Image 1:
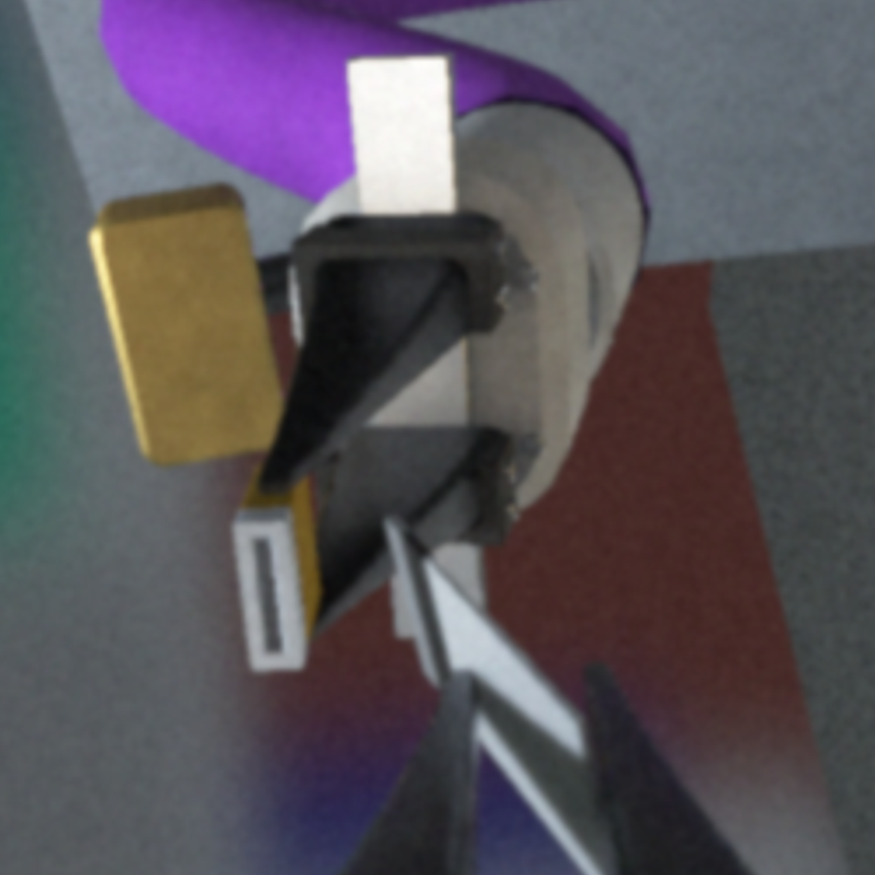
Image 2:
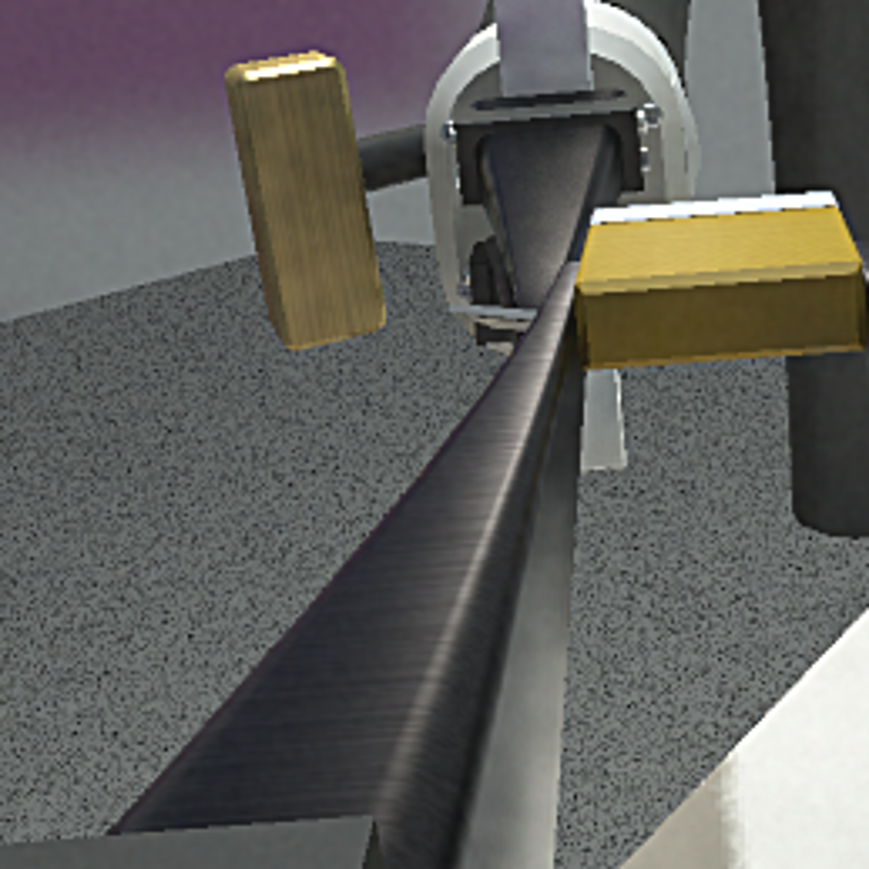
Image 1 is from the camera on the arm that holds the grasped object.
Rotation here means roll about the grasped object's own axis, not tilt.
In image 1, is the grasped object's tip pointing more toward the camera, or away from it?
Away
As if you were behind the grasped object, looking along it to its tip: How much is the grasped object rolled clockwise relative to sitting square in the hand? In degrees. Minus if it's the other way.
-9
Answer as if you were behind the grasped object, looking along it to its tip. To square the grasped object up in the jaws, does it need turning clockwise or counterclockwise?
Clockwise
